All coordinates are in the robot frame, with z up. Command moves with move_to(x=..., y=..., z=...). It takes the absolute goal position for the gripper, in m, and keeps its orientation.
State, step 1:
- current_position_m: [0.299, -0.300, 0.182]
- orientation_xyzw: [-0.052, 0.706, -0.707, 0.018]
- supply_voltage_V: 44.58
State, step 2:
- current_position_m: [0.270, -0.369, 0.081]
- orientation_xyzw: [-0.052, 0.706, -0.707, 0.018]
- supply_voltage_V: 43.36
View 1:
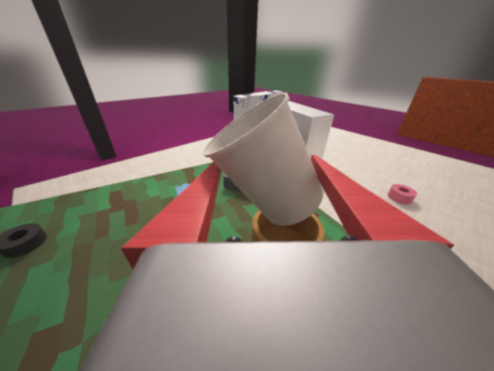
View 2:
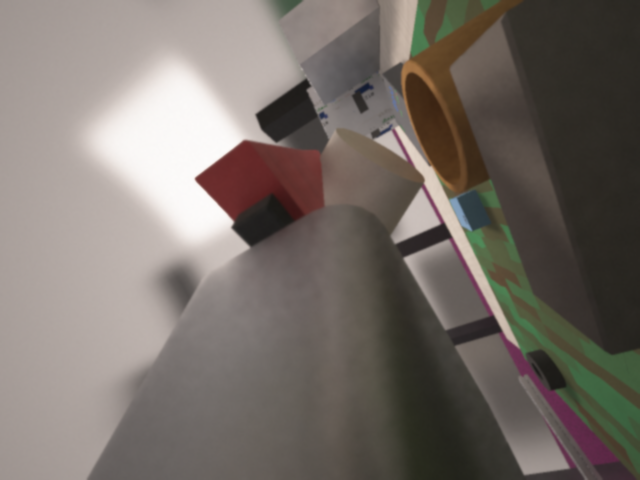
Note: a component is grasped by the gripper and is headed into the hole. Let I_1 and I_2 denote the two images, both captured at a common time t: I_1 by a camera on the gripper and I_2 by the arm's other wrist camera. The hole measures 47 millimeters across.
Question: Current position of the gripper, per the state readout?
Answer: [0.270, -0.369, 0.081]
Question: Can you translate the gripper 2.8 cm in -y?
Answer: move_to(x=0.270, y=-0.397, z=0.081)
